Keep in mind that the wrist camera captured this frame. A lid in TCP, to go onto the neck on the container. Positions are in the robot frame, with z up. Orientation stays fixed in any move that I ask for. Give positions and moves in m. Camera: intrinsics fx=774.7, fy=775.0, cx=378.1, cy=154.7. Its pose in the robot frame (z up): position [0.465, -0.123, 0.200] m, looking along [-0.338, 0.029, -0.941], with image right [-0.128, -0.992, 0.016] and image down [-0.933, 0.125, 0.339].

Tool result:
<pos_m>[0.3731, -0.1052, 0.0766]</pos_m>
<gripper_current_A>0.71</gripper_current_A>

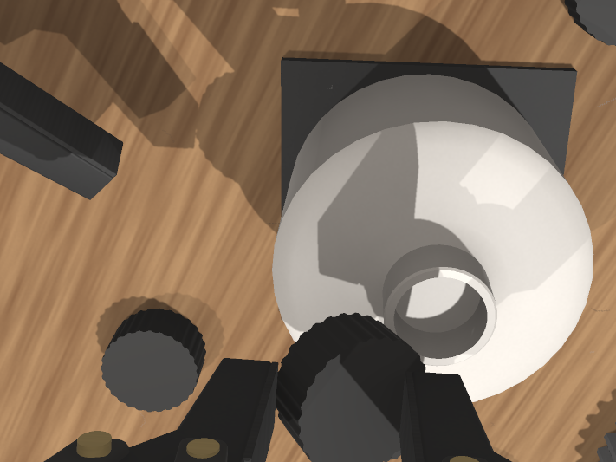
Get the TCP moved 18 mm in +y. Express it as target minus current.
[0.0000, 0.0180, 0.0000]
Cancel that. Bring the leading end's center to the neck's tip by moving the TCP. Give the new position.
[0.3795, -0.1269, 0.0698]
